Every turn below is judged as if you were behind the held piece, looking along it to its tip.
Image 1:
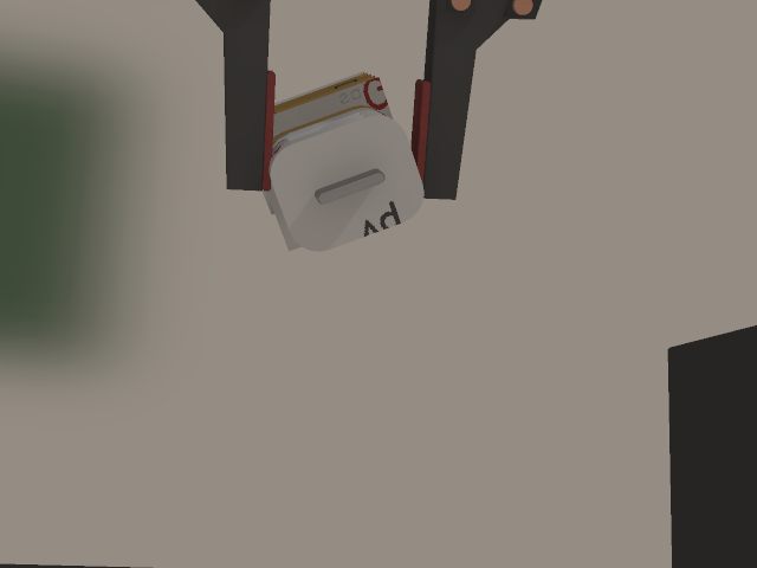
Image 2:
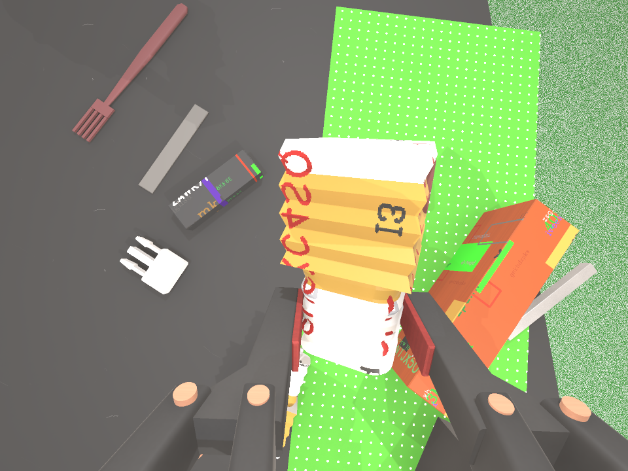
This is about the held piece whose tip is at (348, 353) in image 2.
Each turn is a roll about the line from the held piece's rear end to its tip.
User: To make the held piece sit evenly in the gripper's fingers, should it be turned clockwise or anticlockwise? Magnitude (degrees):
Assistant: anticlockwise, 22.8°
